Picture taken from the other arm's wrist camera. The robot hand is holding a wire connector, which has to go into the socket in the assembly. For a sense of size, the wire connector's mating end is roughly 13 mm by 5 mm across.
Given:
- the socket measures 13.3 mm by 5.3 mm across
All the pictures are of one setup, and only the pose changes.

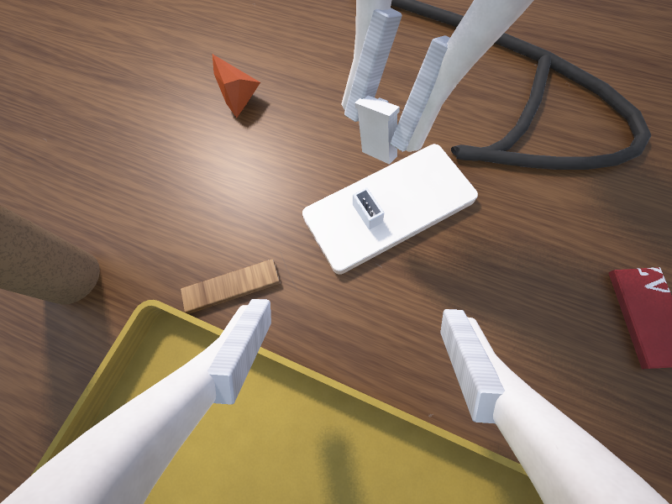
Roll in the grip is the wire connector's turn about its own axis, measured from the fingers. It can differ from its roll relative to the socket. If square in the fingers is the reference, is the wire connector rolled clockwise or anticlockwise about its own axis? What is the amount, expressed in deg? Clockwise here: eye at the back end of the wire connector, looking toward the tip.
clockwise, 1°

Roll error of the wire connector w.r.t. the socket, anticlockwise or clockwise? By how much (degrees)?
anticlockwise, 21°

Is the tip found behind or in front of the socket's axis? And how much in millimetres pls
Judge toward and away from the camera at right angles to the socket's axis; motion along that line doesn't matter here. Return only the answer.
behind, 5.1 mm

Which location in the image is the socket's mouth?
(368, 203)

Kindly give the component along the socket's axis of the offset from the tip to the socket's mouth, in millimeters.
29.3 mm

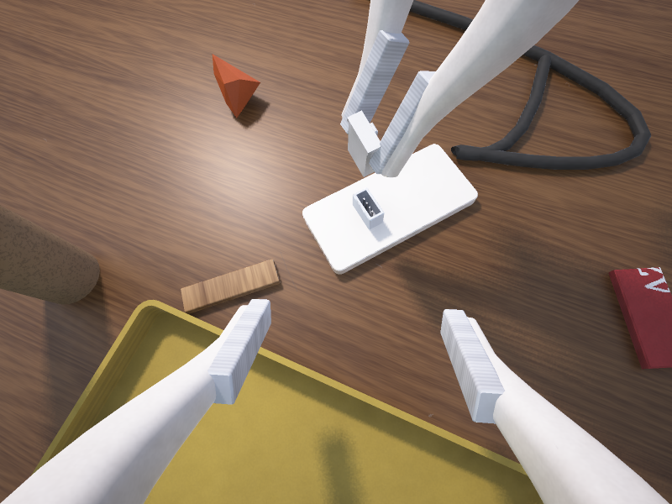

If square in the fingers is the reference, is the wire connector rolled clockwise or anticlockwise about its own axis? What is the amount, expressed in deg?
clockwise, 2°

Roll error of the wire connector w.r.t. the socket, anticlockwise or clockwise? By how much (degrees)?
clockwise, 1°

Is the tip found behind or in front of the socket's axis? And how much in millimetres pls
behind, 3.3 mm

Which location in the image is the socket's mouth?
(368, 203)

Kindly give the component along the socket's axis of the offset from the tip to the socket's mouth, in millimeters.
27.2 mm

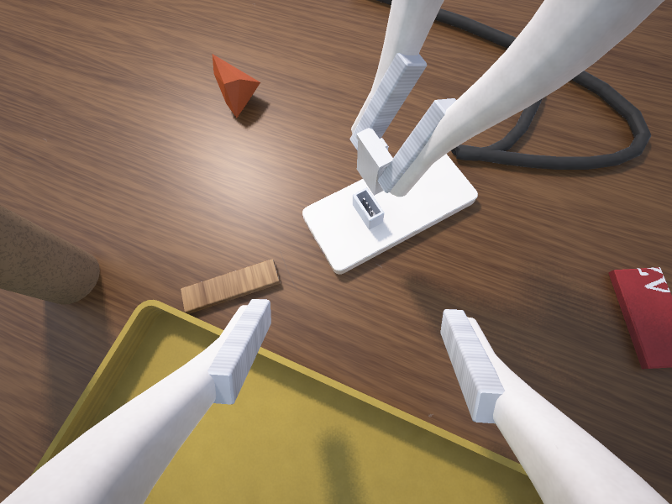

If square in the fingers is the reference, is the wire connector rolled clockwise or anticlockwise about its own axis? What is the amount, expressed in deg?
0°

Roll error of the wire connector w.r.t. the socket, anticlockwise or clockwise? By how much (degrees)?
0°

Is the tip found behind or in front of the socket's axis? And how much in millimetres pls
in front, 4.6 mm

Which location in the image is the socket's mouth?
(368, 203)

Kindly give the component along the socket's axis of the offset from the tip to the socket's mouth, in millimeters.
26.6 mm

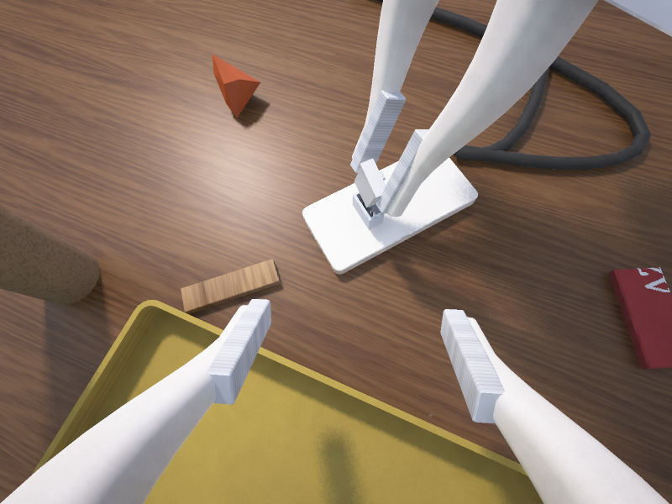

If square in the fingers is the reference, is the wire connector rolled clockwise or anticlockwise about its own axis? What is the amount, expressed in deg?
0°

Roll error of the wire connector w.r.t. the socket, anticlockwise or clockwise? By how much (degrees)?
clockwise, 4°

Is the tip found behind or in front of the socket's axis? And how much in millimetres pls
behind, 2.0 mm

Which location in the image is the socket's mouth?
(368, 203)

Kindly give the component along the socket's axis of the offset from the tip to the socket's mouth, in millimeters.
5.9 mm

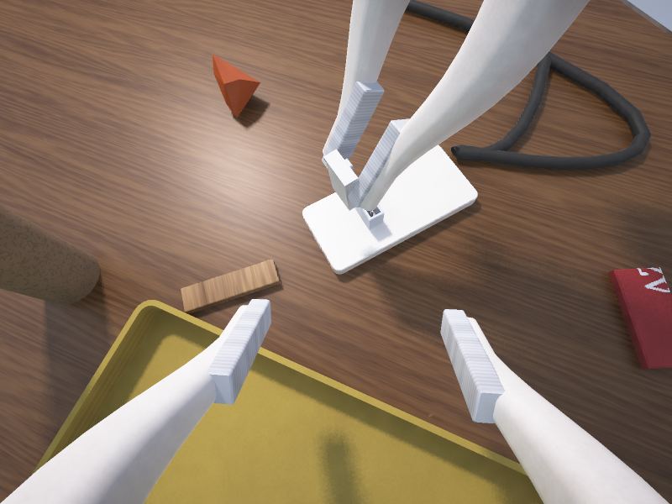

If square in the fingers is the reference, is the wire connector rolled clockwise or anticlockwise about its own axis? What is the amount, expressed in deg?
0°

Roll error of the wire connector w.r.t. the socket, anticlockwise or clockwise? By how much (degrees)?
anticlockwise, 3°

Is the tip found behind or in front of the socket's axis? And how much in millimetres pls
in front, 6.2 mm

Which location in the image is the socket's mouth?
(368, 203)

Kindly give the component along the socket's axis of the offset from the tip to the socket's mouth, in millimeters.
16.7 mm

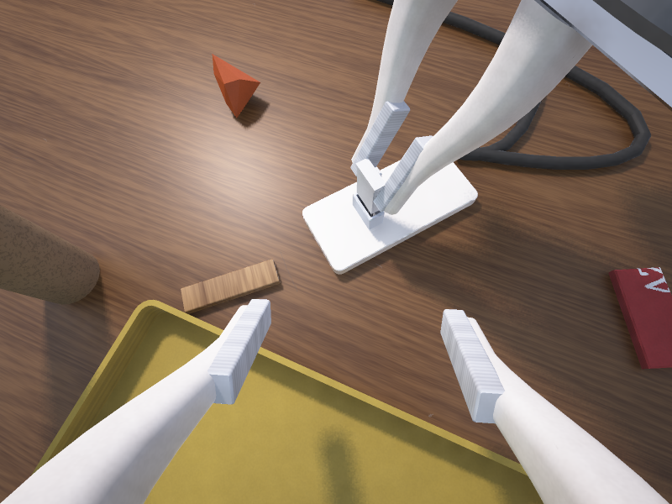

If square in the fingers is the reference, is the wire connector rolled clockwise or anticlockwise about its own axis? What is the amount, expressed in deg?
0°

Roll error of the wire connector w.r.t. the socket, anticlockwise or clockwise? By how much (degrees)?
0°

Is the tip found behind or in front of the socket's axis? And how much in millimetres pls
0.0 mm

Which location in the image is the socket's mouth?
(368, 203)

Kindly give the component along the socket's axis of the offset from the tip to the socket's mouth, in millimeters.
2.2 mm

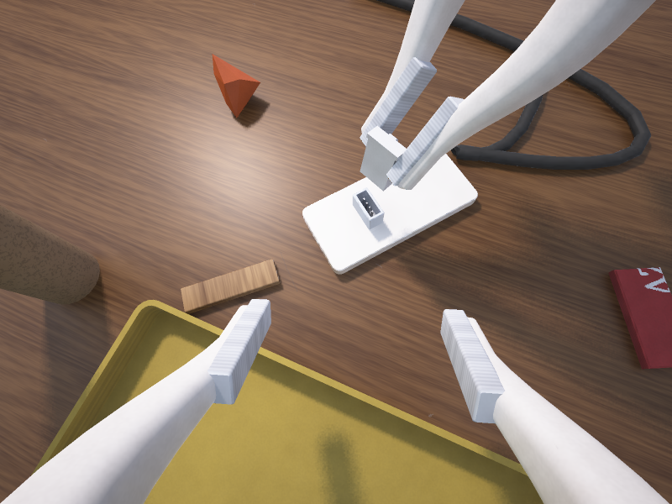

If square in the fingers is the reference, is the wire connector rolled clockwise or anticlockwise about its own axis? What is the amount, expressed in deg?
anticlockwise, 16°

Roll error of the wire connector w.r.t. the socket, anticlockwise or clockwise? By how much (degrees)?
anticlockwise, 16°

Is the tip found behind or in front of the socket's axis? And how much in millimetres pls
behind, 1.5 mm

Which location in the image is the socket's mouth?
(368, 203)

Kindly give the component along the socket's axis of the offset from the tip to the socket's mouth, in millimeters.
18.5 mm

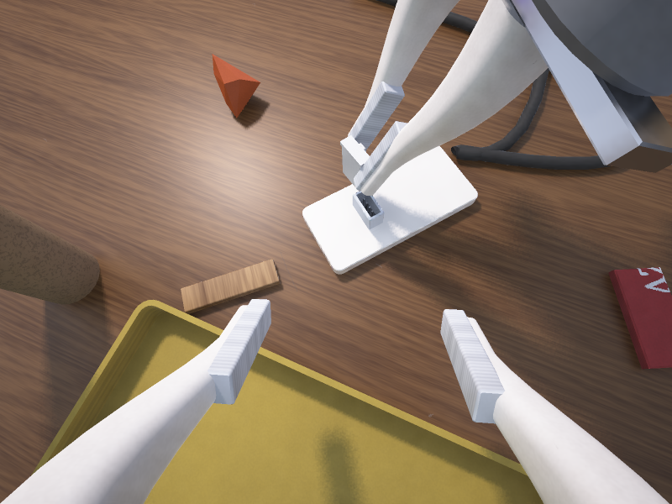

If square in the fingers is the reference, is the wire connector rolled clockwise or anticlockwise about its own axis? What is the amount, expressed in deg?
anticlockwise, 23°

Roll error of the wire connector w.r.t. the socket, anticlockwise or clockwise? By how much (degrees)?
anticlockwise, 5°

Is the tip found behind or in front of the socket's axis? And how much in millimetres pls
behind, 10.4 mm

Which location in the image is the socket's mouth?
(368, 203)

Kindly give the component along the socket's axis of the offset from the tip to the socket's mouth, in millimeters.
3.1 mm
